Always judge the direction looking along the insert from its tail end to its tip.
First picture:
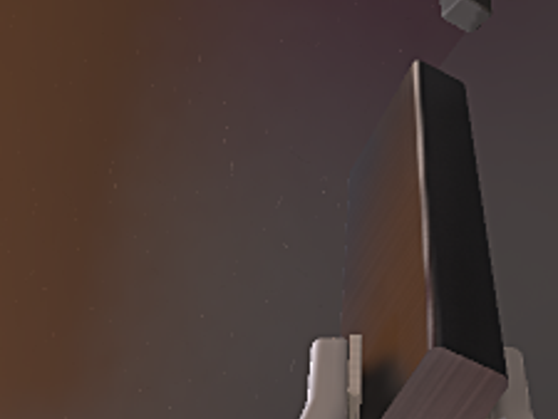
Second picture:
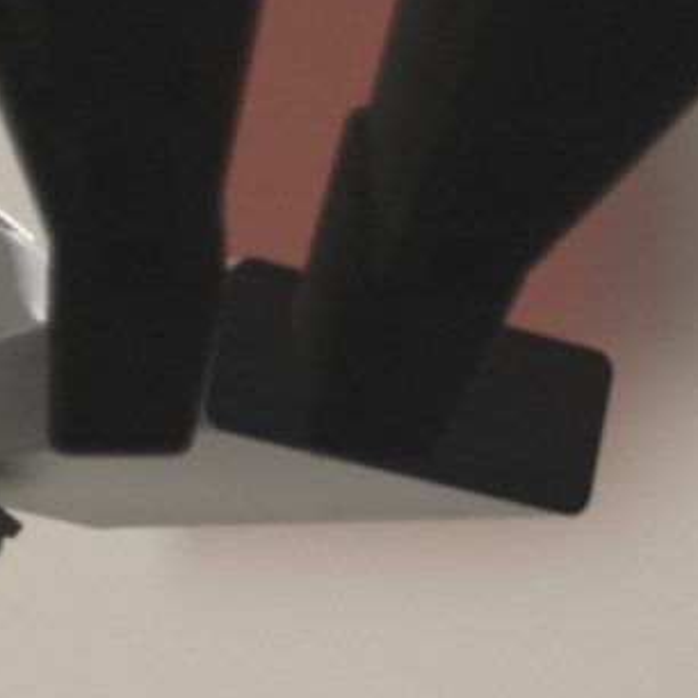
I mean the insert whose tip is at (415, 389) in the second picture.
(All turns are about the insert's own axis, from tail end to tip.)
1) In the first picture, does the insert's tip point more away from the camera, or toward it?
Away
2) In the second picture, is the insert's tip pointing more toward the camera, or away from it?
Toward
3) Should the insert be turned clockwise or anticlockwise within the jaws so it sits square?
Anticlockwise
